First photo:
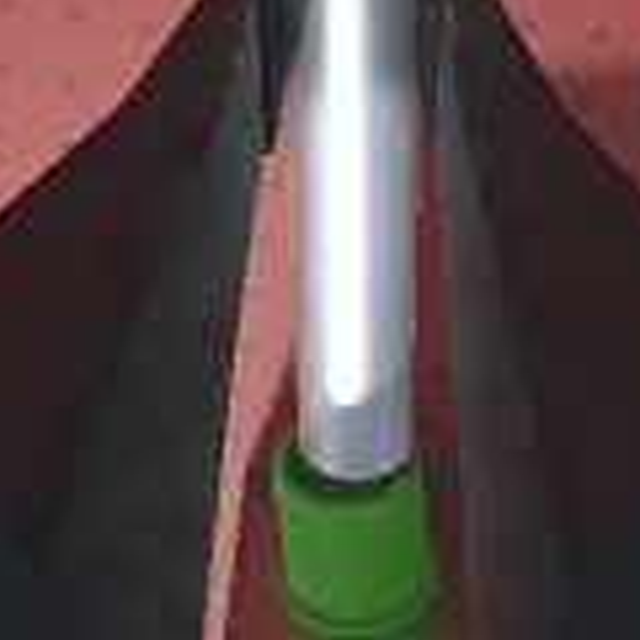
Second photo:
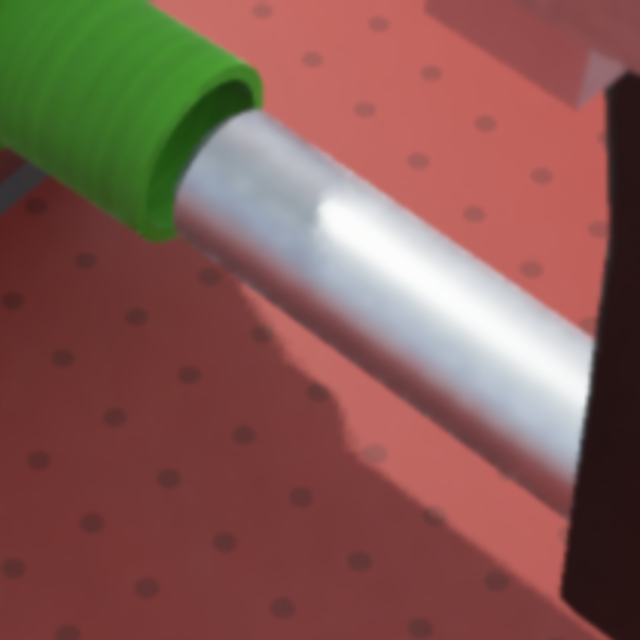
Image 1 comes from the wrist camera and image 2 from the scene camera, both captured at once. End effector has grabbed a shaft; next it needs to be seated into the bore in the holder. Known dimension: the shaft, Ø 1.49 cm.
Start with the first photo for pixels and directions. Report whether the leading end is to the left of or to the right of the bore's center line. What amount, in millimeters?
Right, 1 mm
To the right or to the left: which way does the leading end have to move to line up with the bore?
Left
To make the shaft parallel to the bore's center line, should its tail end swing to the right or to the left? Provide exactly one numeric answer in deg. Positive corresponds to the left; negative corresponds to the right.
3
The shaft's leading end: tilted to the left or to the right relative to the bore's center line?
Left
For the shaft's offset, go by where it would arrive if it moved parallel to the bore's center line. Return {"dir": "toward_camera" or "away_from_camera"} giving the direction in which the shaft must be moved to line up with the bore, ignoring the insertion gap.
{"dir": "away_from_camera"}
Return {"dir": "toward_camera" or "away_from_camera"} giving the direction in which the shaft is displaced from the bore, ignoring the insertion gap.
{"dir": "toward_camera"}
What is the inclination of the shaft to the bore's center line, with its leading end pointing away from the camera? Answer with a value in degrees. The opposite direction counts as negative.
0
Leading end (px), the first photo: (356, 449)
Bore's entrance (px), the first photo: (346, 458)
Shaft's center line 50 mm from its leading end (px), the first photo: (352, 125)
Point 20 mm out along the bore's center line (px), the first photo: (336, 347)
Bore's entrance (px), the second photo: (200, 155)
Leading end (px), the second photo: (212, 168)
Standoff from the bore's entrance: 3 mm
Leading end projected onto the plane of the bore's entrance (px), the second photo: (191, 154)
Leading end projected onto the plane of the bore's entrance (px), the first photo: (357, 464)
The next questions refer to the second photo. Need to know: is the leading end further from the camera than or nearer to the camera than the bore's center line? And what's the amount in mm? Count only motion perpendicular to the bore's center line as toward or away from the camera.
Nearer, 2 mm
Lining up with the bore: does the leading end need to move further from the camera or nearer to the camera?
Further
